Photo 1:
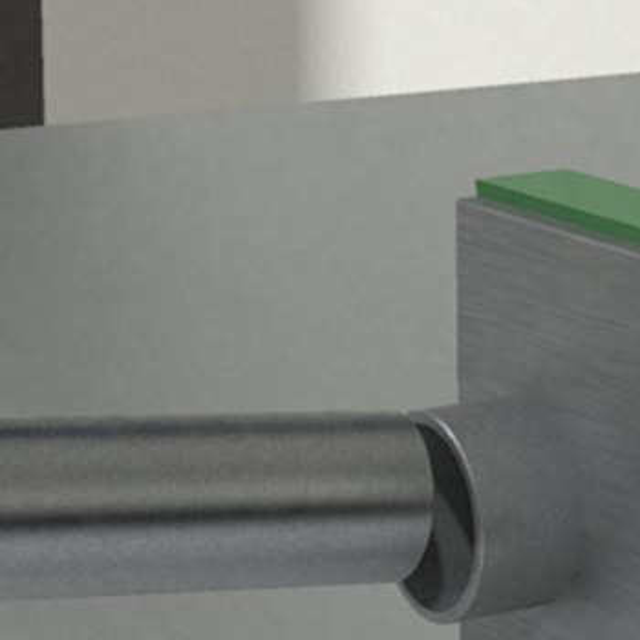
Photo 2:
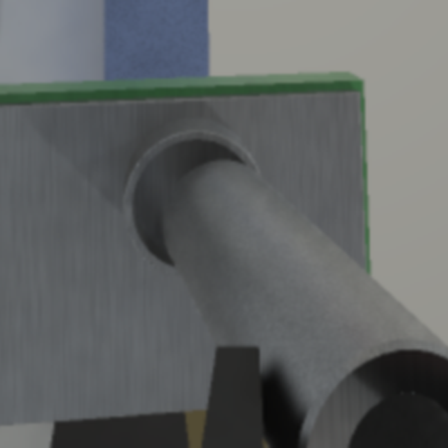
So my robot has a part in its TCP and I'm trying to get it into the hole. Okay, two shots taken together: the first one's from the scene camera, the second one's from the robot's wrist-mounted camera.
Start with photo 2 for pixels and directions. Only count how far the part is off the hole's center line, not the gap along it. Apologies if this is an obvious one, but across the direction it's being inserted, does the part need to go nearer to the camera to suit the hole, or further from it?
nearer

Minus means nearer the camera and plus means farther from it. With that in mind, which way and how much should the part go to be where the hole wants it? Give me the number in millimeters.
-3 mm

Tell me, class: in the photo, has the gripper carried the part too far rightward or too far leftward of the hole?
It has carried it too far rightward.

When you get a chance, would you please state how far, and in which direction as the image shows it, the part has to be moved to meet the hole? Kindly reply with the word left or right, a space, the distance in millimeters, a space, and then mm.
left 5 mm

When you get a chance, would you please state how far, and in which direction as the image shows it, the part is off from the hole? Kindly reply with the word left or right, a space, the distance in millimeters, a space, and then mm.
right 5 mm

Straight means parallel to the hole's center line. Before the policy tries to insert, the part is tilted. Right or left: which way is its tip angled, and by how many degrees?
Left, 7 degrees
